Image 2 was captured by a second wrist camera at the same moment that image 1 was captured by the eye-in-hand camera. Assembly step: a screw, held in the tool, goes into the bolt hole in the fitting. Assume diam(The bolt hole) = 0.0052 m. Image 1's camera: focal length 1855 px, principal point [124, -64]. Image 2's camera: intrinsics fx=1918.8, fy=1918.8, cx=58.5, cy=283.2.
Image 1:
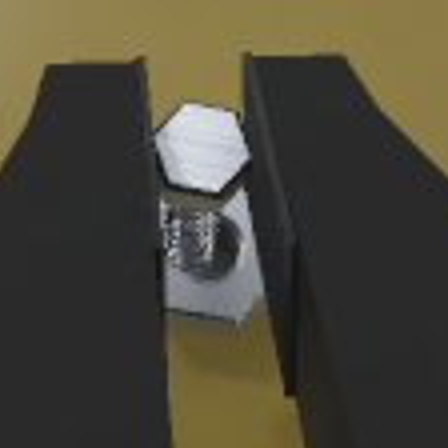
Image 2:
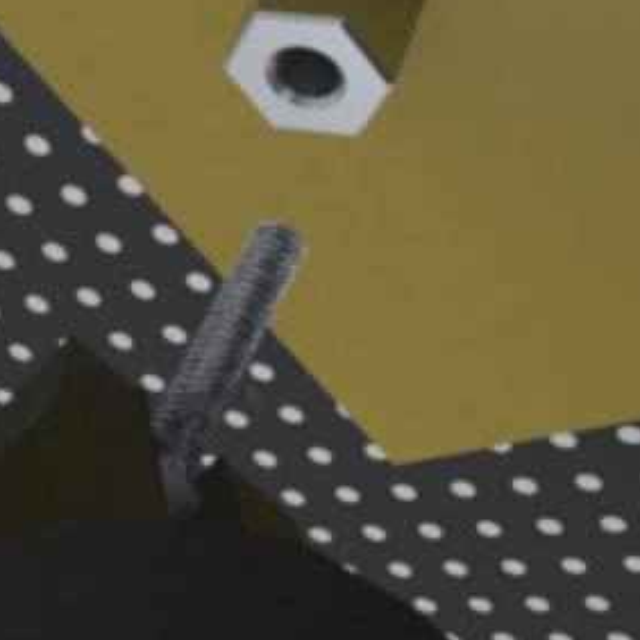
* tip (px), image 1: [187, 247]
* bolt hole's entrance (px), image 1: [209, 248]
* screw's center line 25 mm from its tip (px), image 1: [201, 148]
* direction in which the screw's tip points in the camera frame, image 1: [0.00, 0.41, 0.91]
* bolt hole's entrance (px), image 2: [305, 77]
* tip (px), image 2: [280, 238]
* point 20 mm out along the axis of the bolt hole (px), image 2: [226, 271]
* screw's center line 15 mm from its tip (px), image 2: [193, 403]
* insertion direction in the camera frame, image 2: [0.35, -0.73, 0.59]
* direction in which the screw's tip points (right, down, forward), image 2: [0.44, -0.73, 0.52]
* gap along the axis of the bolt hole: 16.7 mm
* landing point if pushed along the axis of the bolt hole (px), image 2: [343, 77]
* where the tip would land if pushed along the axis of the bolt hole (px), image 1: [190, 278]
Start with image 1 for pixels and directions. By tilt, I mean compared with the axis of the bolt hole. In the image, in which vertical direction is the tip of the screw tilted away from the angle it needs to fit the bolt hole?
Down
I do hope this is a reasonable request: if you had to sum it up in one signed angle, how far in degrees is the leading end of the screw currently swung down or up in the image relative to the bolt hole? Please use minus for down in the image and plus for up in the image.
-6°
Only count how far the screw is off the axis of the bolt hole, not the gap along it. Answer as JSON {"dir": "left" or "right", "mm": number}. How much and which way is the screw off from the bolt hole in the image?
{"dir": "left", "mm": 1.6}
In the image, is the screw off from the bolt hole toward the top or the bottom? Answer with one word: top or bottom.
bottom
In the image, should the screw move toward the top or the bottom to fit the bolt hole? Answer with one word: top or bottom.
top
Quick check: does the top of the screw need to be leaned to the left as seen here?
Yes.
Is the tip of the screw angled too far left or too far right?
Too far left
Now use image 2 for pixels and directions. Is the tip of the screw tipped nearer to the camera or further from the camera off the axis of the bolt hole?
nearer
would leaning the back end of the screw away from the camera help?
no
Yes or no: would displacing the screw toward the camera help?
No
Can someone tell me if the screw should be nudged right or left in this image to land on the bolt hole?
It should be nudged left.
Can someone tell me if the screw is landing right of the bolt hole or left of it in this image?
It's landing right of it.
